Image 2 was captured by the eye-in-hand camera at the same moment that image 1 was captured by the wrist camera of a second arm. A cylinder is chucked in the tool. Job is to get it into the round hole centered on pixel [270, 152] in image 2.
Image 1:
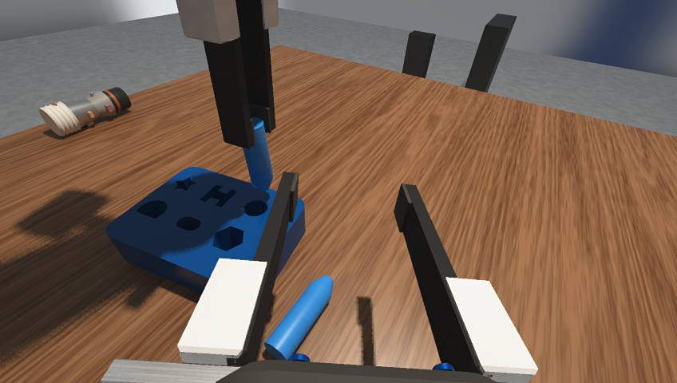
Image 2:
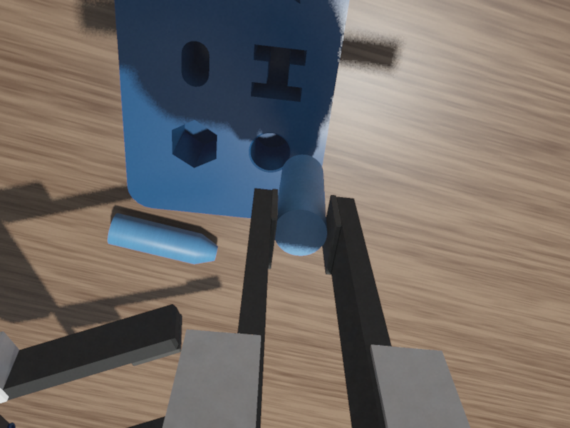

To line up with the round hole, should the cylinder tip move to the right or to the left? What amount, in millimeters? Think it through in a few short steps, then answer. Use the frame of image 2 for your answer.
Tip at (302, 164), round hole at (270, 152)
Gap along the axis ≈ 9.6 mm
Pushed straight in, it lands at (302, 156)
Its miss has a component of 32.6 px to the right
Scale that way ≈ 2.11 px/mm
Offset = 32.6 / 2.11 = 15.5 mm
Final answer: Left, 15.5 mm

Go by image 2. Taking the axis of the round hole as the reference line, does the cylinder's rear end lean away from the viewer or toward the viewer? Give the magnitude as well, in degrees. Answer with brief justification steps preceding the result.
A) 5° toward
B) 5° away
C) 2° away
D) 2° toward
Tip at (302, 164)
50 mm back along its center line: (300, 217)
If it were straight, that would be at (304, 221)
The difference has a component of 3.7 px toward the viewer
At about 2.35 px/mm, that's 3.7 / 2.35 = 1.6 mm
Its rear end leans asin(1.6 / 50) = 2° that way, so its tip points away from the viewer
Final answer: D

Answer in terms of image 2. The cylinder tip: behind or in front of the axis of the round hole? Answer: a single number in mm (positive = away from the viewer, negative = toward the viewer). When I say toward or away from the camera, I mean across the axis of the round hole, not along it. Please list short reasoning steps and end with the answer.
Image 2: tip at (302, 164), round hole at (270, 152)
Image 1: tip at (264, 187), round hole at (255, 207)
Let g be the gap along the axis, d the offset away from image 2's camera, and s the offset to the right in image 2
s ≈ 15.4 mm
In image 2 it looks 3.4 mm out along the axis: 0.39 g + 0.92 d - 0.08 s = 3.4
In image 1 it looks 15.1 mm out along the axis: 0.73 g - 0.4 d + 0.55 s = 15.1
Solving: g = 9.6 mm, d = 1.0 mm
Final answer: 1.0

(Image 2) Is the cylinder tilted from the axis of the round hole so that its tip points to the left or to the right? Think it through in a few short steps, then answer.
Tip at (302, 164)
50 mm back along its center line: (300, 217)
If it were straight, that would be at (304, 221)
The difference has a component of 4.3 px to the left
At about 2.74 px/mm, that's 4.3 / 2.74 = 1.6 mm
Its rear end leans asin(1.6 / 50) = 2° that way, so its tip points to the right
Final answer: Right
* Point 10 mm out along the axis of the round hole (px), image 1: (253, 198)
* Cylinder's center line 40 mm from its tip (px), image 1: (255, 148)
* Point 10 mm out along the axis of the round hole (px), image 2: (269, 161)
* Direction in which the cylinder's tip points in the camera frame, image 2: [0.05, -0.48, 0.88]
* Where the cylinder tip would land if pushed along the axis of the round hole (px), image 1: (265, 196)

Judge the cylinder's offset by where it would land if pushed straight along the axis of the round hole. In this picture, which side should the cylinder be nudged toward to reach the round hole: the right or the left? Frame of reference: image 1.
It should be nudged toward the left.

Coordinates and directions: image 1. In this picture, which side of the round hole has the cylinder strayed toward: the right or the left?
It has strayed toward the right.
